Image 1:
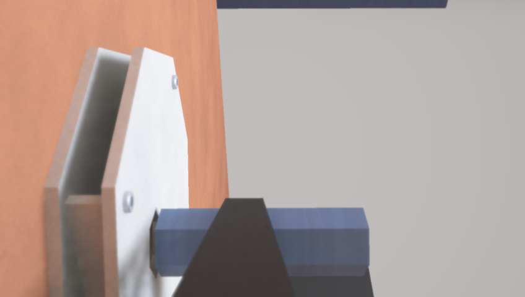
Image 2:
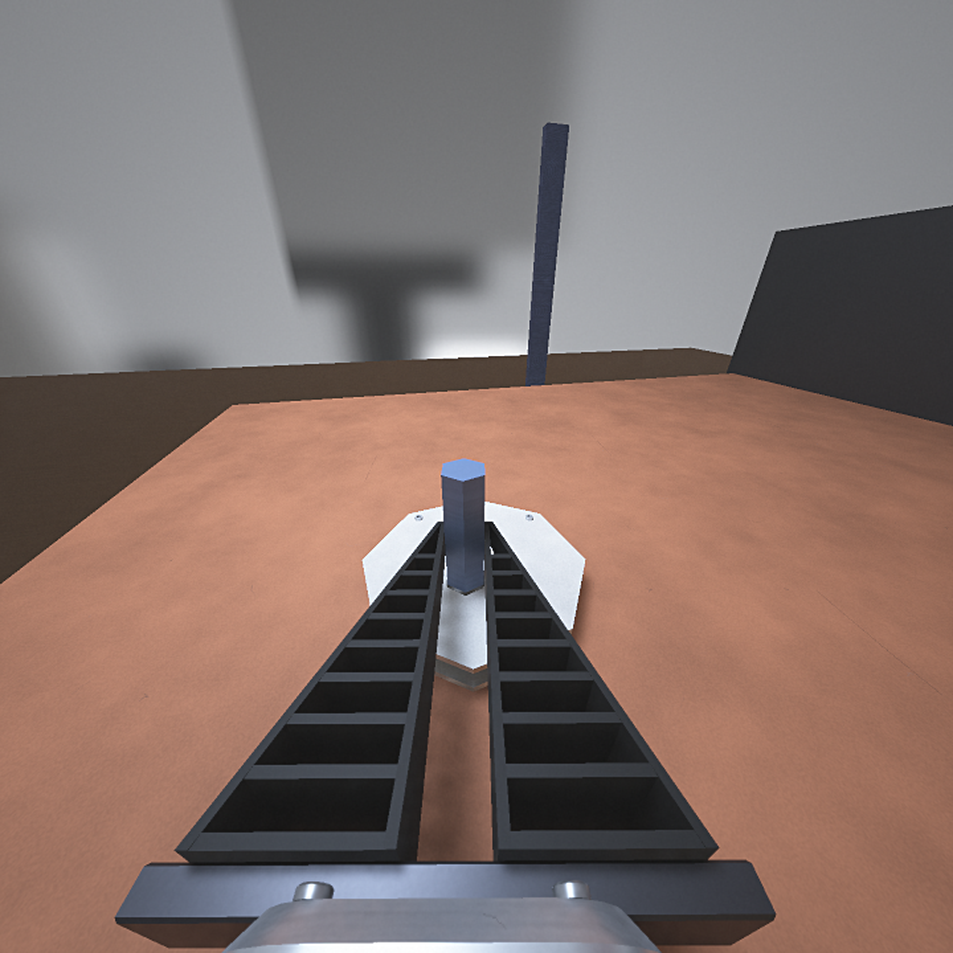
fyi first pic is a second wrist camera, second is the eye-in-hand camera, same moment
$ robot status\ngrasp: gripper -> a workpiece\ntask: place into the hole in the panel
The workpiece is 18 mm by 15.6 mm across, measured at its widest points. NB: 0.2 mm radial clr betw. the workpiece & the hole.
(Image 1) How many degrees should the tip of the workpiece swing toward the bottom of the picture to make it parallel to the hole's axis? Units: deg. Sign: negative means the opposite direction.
0
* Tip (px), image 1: (160, 242)
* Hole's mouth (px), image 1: (156, 242)
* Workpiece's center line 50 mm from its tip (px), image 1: (350, 241)
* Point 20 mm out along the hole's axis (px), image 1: (231, 242)
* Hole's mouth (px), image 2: (466, 578)
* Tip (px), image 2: (465, 576)
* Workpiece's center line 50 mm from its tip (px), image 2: (463, 477)
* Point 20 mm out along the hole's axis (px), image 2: (465, 543)
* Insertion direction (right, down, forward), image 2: [0.00, 0.88, 0.48]
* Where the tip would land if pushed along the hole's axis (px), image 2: (465, 578)
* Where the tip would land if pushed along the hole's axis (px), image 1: (156, 242)
